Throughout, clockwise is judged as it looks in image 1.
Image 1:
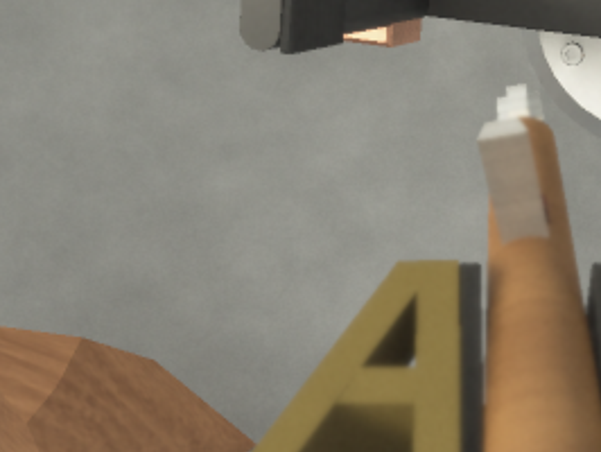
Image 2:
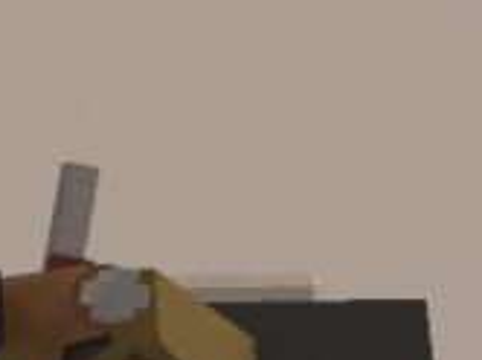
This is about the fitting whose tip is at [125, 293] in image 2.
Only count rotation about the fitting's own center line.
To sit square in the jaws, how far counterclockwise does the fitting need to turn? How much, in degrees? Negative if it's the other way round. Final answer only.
-12
